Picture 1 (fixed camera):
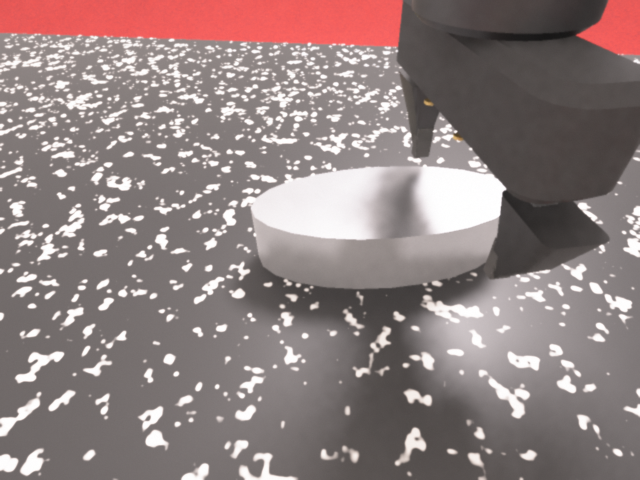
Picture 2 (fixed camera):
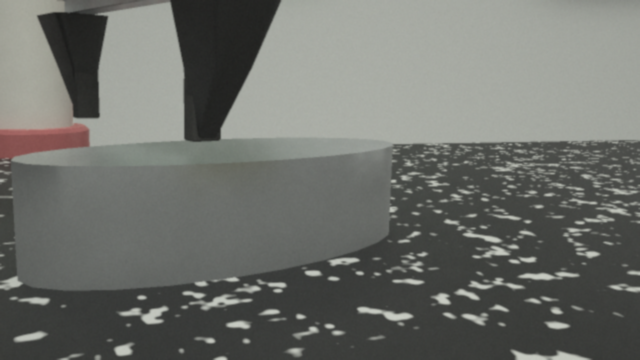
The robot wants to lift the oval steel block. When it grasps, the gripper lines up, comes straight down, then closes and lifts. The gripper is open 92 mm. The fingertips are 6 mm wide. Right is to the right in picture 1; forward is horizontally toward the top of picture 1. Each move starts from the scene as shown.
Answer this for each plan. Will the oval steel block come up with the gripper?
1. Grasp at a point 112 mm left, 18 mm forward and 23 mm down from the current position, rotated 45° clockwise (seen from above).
No
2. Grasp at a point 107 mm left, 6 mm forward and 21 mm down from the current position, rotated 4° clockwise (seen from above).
No
